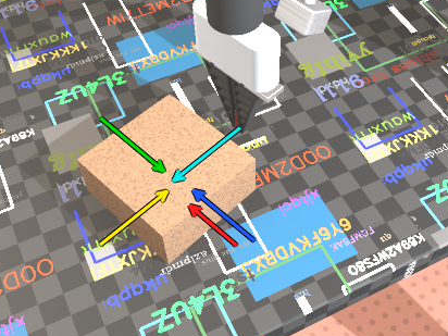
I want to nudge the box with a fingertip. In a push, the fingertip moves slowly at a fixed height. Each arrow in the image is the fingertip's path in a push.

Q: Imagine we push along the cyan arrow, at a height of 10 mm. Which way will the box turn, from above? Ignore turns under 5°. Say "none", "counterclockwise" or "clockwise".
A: none
